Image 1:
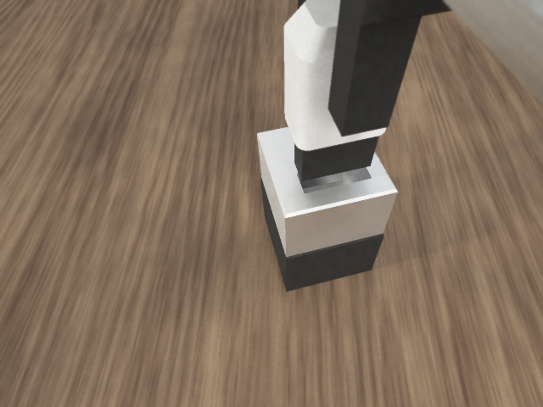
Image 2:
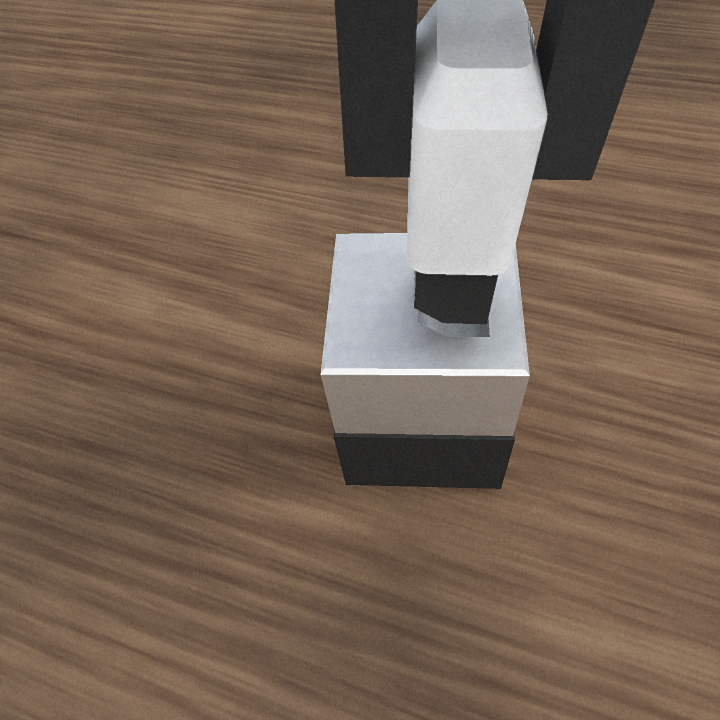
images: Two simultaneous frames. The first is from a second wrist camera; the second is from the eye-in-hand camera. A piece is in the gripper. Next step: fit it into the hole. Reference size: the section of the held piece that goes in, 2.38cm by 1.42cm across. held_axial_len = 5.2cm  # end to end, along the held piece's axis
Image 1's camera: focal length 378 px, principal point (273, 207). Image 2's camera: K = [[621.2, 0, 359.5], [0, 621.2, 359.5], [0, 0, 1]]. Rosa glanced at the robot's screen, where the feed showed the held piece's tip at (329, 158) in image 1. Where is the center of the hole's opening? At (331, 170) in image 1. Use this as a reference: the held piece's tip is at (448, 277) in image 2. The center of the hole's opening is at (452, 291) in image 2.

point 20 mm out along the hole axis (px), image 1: (336, 126)
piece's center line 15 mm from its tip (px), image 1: (333, 125)
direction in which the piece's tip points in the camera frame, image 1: [0.03, 0.55, 0.83]
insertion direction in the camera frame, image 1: [0.04, 0.59, 0.81]
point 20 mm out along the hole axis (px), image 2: (457, 222)
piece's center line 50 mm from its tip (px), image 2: (480, 39)
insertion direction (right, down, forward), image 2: [0.08, 0.55, 0.83]
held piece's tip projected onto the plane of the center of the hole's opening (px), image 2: (447, 294)
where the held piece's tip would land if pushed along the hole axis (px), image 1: (328, 169)
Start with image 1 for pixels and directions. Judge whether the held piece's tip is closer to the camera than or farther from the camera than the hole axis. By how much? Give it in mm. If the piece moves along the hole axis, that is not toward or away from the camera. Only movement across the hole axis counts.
farther, 1 mm
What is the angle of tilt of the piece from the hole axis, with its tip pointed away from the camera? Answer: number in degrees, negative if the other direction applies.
3
